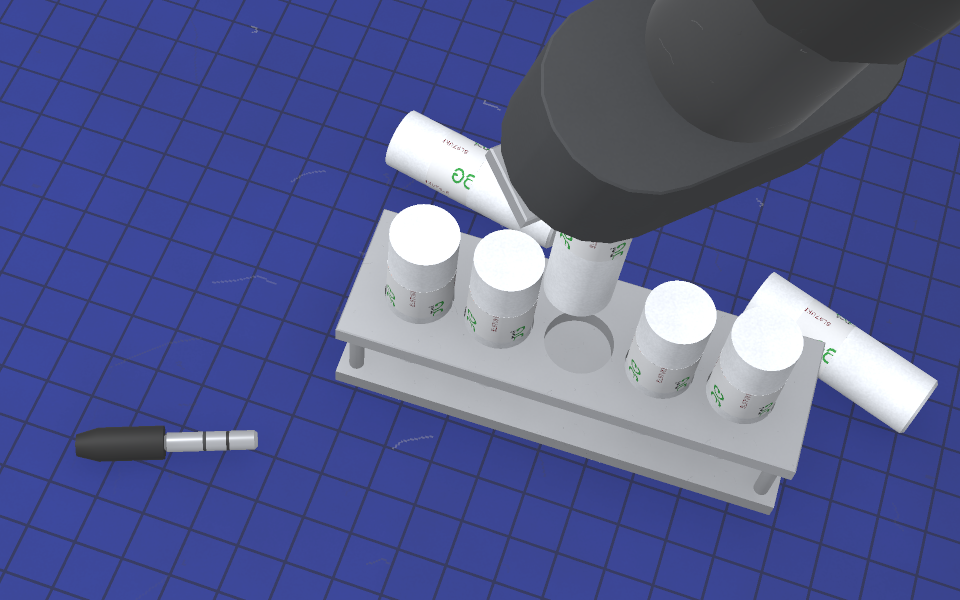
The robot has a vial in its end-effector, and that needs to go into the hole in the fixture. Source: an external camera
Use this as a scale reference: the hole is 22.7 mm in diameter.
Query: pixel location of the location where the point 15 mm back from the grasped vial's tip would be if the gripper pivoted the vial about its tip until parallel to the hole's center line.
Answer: (584, 262)

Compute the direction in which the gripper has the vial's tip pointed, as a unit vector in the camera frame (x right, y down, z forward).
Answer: [-0.10, 0.49, 0.87]

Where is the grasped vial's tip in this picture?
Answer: (577, 287)

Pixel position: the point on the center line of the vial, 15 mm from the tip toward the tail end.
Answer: (585, 262)

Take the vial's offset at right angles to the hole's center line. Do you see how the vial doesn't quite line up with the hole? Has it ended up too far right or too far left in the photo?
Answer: It's ended up too far left.

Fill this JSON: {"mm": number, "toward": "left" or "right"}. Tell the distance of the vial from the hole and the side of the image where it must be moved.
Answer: {"mm": 4.9, "toward": "right"}

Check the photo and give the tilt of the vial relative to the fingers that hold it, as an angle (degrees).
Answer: 15.9 degrees

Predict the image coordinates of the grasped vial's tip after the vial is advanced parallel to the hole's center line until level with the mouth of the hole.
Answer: (567, 327)

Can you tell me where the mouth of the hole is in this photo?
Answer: (579, 342)

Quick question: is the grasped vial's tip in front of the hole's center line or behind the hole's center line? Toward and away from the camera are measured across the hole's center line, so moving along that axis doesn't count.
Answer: behind

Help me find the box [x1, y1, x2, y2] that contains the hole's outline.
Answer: [544, 311, 613, 373]

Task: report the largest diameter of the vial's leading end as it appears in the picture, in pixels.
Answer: 63 px

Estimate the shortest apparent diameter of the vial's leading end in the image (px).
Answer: 53 px

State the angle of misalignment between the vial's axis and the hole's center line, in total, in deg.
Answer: 1.9 degrees
